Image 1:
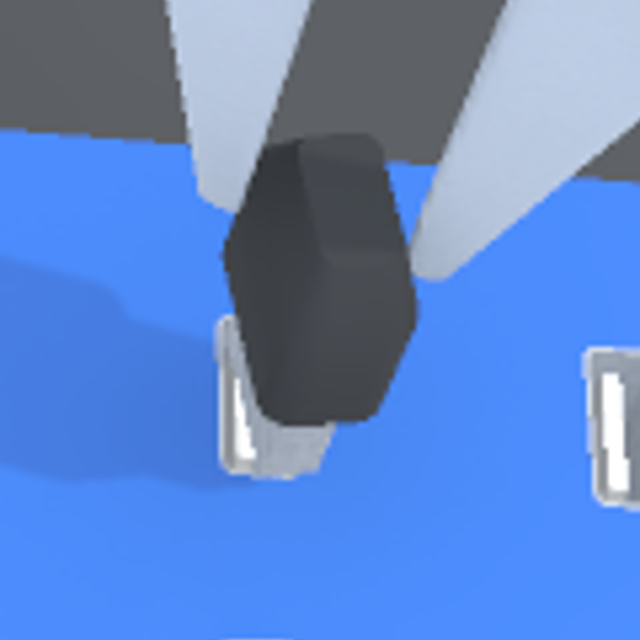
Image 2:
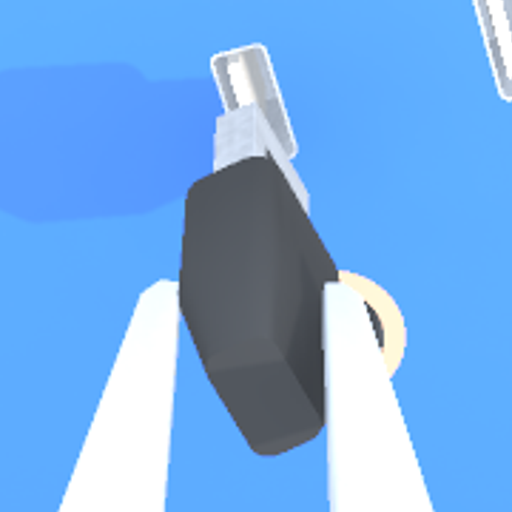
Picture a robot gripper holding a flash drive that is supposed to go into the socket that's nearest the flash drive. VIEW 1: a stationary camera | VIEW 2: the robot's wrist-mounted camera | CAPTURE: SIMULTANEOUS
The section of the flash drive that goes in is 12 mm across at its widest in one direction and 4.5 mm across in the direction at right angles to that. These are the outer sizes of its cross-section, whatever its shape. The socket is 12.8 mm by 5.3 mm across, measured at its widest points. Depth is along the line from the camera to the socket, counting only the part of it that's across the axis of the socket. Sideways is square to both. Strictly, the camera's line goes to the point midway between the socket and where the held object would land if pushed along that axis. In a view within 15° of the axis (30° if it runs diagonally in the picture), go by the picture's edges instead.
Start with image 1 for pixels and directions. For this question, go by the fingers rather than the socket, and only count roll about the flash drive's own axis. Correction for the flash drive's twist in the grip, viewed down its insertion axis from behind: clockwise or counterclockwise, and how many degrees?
Clockwise 28°

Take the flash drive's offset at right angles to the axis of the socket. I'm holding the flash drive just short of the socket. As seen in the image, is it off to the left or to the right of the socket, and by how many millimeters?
To the right, 1.0 mm

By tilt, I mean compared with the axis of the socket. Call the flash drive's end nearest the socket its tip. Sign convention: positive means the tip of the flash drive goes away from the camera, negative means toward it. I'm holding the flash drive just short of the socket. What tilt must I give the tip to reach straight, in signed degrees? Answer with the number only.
-2

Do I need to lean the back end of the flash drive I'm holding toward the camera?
No.

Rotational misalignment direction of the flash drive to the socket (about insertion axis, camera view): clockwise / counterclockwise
counterclockwise

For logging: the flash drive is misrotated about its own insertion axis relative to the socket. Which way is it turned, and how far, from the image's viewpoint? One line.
counterclockwise 11 degrees

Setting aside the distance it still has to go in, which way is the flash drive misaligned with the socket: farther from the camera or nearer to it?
Nearer
